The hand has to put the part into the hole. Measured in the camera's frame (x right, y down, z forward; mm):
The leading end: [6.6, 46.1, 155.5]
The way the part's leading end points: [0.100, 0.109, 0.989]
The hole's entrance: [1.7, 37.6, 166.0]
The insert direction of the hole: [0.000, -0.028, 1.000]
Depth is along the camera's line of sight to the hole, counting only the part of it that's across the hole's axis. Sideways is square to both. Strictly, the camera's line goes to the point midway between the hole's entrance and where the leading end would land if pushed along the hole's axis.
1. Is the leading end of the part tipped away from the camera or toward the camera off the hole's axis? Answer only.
Away
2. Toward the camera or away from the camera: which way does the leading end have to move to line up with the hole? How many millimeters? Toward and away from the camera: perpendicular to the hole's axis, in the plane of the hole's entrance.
8.6 mm toward
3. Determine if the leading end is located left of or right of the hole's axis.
Right
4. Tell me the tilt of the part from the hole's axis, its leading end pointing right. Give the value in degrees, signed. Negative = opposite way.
5
